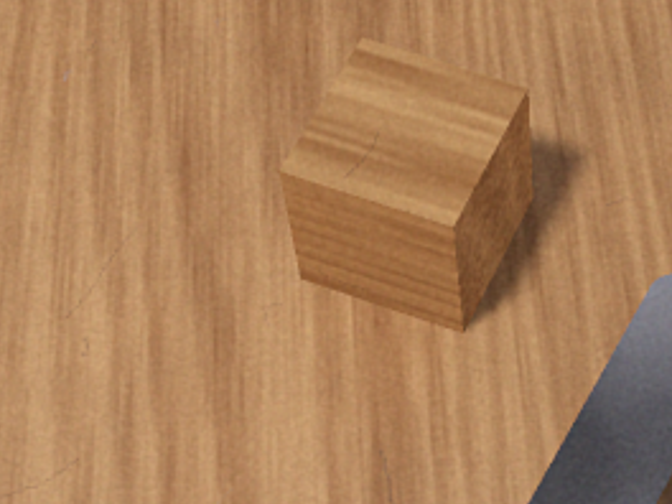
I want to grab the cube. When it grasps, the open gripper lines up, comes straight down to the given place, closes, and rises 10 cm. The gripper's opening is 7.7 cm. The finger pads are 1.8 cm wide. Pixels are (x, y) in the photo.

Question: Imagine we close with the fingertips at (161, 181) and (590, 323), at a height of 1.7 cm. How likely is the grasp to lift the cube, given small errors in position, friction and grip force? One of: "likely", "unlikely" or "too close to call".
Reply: likely
